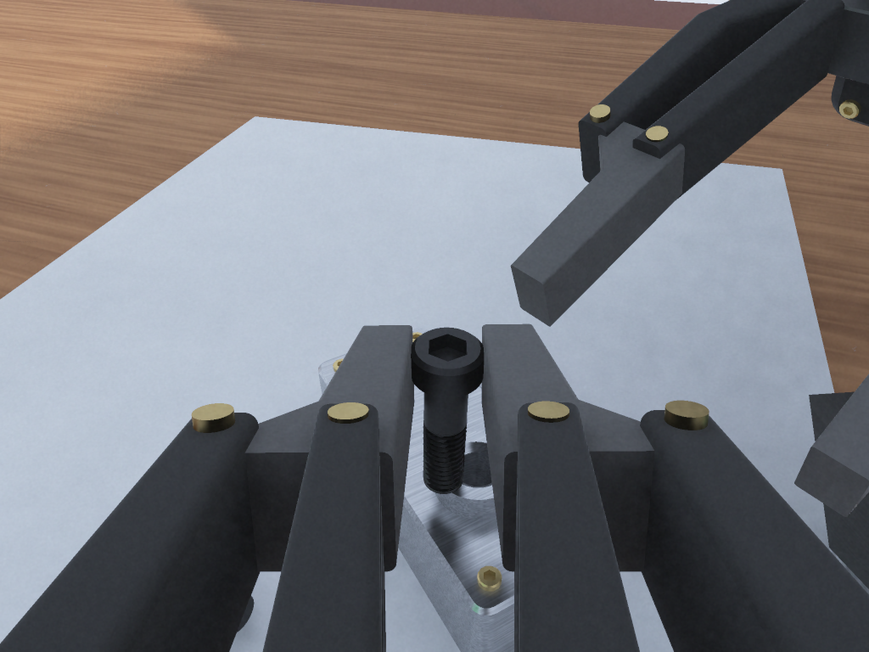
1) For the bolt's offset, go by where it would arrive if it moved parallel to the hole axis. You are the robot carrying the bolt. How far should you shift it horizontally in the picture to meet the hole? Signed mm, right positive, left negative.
+6.7 mm
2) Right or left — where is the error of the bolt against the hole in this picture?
Left
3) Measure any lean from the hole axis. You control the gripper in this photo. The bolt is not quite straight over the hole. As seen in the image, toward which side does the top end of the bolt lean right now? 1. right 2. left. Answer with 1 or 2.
1
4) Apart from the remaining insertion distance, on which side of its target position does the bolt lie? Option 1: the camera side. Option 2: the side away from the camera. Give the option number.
1
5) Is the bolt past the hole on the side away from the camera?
No
